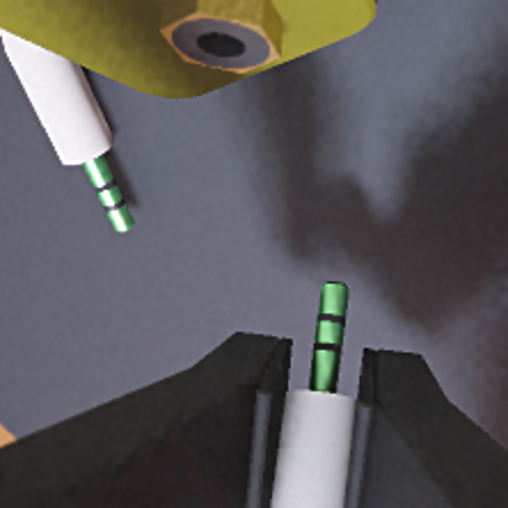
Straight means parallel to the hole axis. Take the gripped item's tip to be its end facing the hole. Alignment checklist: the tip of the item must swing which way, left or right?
left
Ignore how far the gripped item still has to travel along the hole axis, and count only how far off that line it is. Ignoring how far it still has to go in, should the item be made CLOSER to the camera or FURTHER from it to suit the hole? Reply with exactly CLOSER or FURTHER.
CLOSER
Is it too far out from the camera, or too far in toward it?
Too far out from the camera, 32.7 mm.
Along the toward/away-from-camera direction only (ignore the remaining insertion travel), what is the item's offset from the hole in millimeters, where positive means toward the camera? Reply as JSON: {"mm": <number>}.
{"mm": -32.7}
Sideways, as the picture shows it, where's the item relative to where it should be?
Too far right
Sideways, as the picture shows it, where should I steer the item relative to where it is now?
Further left
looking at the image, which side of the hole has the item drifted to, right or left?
right
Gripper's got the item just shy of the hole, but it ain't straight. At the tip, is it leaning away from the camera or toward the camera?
Away
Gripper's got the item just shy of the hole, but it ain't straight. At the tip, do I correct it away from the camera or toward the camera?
Toward
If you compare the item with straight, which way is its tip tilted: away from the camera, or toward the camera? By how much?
Away from the camera, 2 degrees
